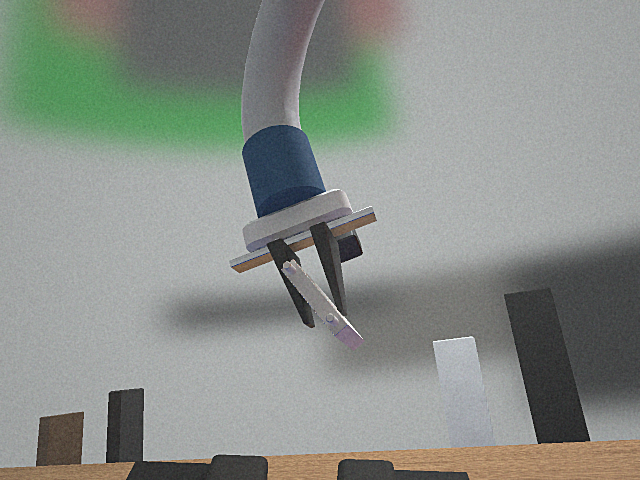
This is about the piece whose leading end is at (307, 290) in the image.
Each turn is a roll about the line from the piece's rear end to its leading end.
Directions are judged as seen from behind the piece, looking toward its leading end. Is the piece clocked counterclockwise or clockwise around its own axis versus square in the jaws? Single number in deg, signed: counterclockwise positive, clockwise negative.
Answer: -22
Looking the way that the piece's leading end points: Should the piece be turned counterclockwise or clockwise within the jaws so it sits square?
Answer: counterclockwise
